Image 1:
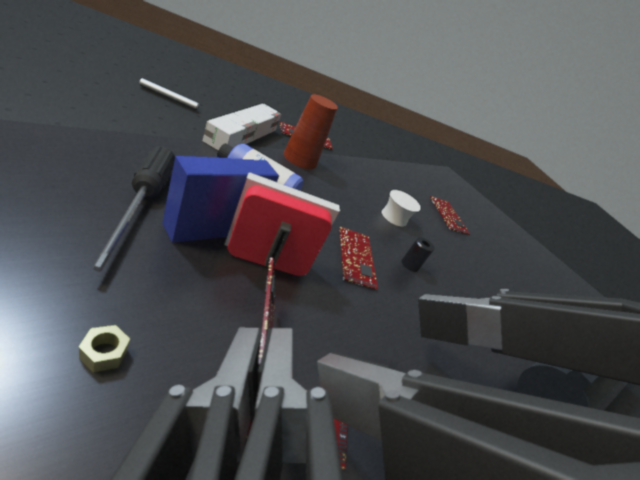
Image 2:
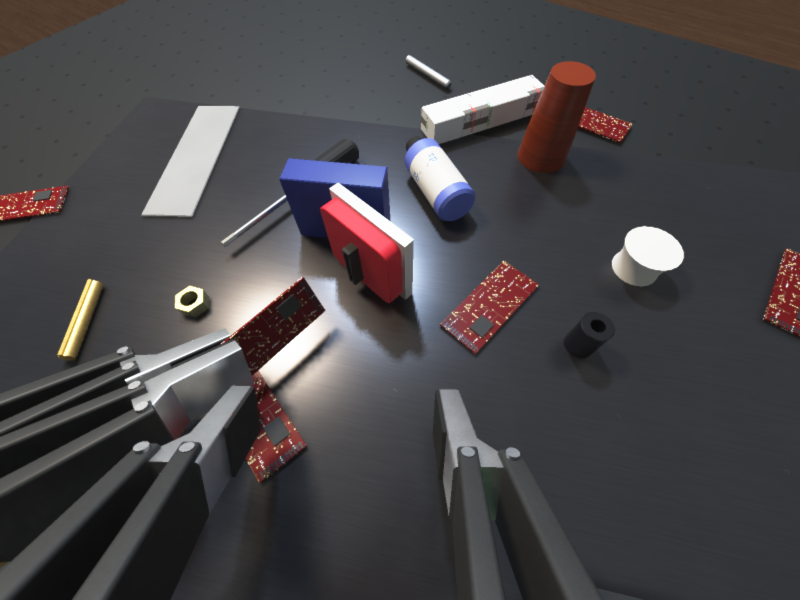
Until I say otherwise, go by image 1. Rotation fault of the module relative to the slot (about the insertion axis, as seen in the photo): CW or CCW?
CCW
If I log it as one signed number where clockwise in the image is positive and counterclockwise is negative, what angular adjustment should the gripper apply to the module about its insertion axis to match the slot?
21.6°
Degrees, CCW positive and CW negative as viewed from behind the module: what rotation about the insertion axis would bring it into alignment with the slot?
-21.6°
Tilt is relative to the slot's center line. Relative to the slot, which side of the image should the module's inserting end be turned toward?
Right
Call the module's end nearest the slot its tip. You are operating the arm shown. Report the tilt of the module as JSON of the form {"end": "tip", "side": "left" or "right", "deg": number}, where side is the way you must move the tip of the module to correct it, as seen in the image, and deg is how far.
{"end": "tip", "side": "right", "deg": 2.4}
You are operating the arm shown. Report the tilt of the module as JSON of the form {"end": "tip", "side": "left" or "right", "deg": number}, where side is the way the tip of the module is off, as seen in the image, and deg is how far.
{"end": "tip", "side": "left", "deg": 2.4}
